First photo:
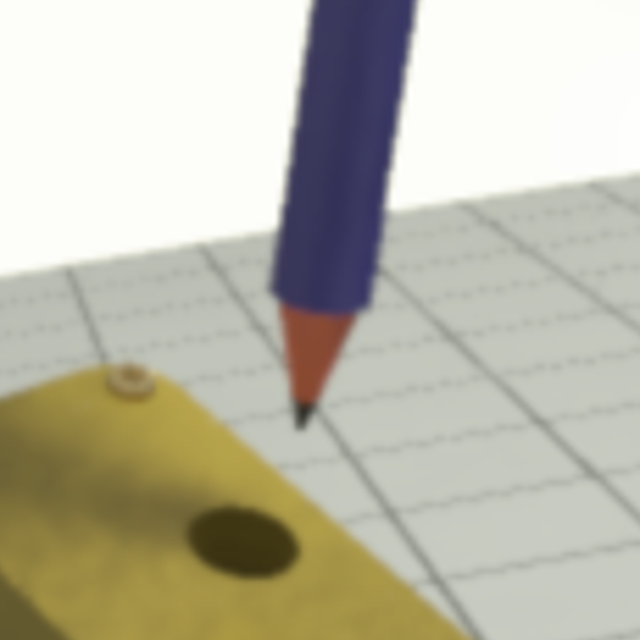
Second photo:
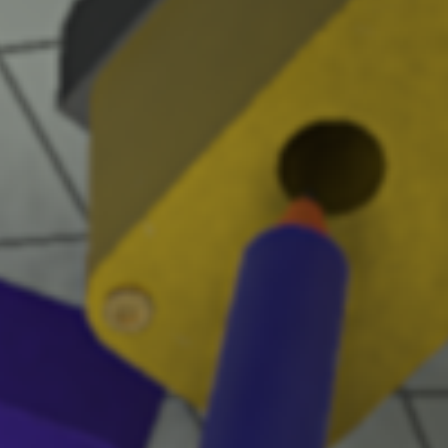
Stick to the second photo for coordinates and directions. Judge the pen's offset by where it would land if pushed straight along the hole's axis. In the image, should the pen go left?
No

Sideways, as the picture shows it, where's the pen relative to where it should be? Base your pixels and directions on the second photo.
Too far left

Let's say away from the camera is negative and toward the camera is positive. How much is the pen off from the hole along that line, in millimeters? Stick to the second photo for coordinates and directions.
+3.7 mm

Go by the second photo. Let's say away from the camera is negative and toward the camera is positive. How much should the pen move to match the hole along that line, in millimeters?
-3.7 mm

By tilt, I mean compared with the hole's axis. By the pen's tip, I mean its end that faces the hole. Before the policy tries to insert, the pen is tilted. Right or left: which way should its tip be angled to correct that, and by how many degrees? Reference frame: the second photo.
Left, 10 degrees

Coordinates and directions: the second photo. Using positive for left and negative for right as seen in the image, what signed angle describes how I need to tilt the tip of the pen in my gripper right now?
10°

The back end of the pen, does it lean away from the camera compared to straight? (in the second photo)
Yes

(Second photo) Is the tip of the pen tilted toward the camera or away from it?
toward

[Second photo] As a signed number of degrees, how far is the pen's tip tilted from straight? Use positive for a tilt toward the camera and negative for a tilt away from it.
+2°
